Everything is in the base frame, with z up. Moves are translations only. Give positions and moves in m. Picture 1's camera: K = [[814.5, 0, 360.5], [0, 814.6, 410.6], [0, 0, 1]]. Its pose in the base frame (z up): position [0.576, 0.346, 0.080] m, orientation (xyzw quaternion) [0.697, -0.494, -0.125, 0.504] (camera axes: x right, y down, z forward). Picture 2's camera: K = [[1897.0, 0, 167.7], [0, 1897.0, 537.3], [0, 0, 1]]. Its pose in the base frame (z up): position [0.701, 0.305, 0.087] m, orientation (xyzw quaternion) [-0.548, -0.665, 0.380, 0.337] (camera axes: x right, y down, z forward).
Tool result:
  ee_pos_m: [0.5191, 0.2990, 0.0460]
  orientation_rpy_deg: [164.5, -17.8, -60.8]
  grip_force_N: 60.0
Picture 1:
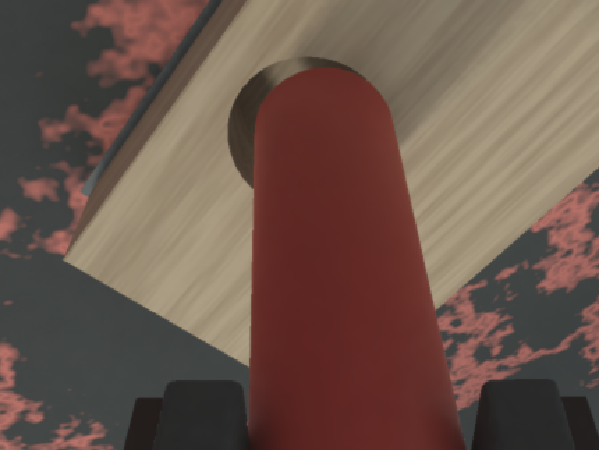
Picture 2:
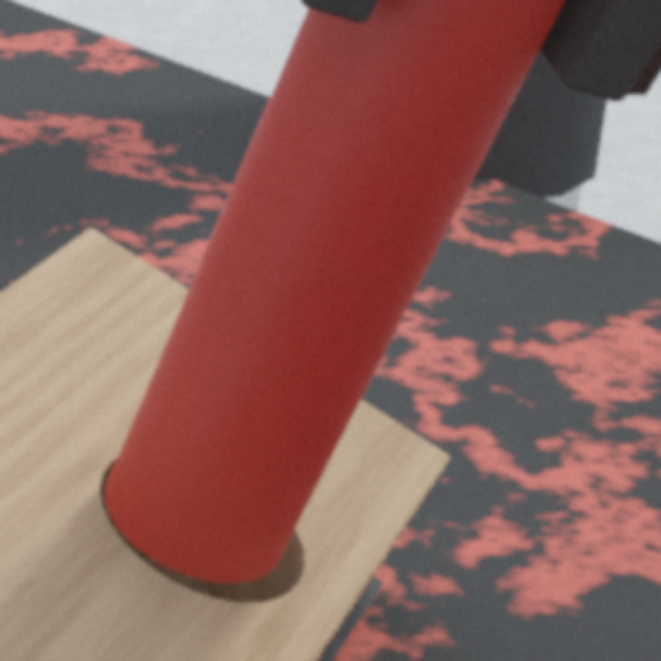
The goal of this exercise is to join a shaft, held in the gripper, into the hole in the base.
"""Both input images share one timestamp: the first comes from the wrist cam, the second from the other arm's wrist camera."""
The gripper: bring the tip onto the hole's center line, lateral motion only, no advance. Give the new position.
[0.5169, 0.3003, 0.0456]

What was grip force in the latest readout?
60.0 N
